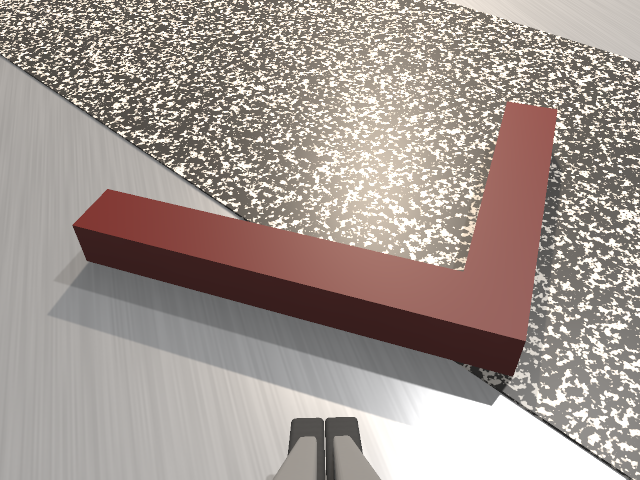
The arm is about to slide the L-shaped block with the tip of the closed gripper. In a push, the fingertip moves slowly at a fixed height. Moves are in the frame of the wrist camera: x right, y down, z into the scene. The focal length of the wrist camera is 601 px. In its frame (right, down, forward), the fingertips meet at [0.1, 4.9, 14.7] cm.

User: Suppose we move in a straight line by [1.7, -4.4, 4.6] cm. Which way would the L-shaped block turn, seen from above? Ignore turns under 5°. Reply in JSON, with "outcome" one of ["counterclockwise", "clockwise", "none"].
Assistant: {"outcome": "none"}

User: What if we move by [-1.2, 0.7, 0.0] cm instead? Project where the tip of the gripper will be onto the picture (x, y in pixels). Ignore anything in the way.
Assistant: [274, 469]

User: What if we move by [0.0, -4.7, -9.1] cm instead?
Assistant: [332, 254]
